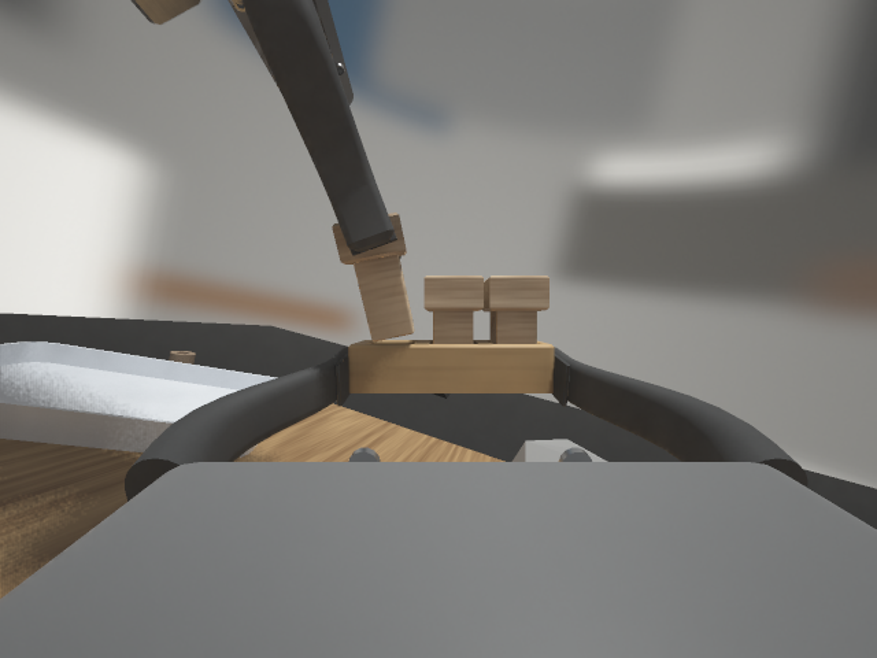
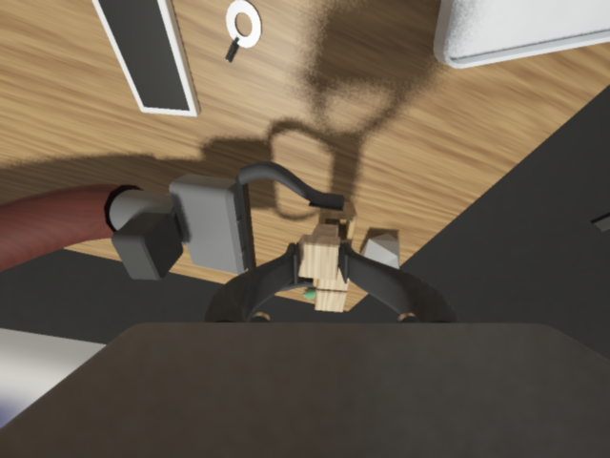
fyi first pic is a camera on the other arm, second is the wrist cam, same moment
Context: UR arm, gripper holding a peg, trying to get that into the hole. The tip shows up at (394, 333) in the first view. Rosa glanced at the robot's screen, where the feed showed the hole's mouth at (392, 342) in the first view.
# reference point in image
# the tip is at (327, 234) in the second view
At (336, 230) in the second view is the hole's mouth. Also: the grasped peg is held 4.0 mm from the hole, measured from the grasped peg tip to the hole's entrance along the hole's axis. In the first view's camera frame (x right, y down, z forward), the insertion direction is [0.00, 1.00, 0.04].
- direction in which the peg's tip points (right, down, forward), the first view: [0.19, 0.96, 0.21]
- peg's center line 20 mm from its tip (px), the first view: (383, 285)
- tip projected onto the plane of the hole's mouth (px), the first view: (394, 343)
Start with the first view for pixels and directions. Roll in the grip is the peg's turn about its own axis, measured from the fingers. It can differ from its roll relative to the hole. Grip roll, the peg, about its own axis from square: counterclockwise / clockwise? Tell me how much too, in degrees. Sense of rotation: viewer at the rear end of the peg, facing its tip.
0.8° clockwise
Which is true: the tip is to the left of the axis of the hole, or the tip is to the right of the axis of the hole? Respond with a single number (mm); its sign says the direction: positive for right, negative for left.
0.7
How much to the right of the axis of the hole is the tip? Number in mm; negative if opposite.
0.7
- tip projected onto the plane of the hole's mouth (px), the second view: (327, 231)
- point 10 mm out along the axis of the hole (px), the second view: (337, 237)
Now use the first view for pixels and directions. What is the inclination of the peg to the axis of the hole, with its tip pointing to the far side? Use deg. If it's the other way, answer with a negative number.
8.6
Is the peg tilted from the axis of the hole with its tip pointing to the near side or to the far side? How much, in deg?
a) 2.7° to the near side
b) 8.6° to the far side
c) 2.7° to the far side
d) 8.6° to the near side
b
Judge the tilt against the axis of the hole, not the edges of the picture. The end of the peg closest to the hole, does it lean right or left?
It leans right.
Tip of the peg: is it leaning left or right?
Right.
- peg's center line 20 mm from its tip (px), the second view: (323, 245)
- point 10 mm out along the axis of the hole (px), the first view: (392, 319)
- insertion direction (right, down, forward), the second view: [0.06, -0.54, 0.84]
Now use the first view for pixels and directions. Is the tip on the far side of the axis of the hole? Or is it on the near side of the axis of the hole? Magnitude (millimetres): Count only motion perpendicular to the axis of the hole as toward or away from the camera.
7.2 mm to the near side
